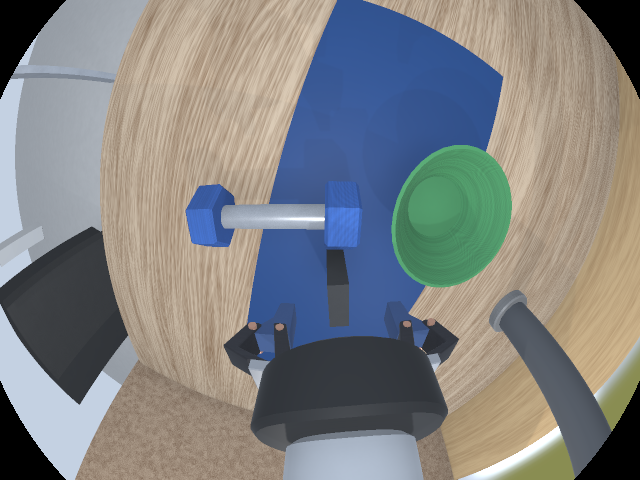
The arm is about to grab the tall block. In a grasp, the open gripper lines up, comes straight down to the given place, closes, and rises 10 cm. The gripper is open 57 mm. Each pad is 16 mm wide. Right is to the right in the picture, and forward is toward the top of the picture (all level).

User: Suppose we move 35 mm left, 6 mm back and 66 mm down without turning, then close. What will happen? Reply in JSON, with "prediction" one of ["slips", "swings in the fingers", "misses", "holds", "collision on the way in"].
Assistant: {"prediction": "collision on the way in"}

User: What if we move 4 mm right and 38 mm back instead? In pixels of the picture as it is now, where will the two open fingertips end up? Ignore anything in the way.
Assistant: (304, 349) and (380, 347)

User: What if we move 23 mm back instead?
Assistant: (297, 336) and (379, 335)

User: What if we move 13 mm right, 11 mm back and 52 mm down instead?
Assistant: (318, 281) and (384, 280)

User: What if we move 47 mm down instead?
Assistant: (302, 273) and (372, 272)
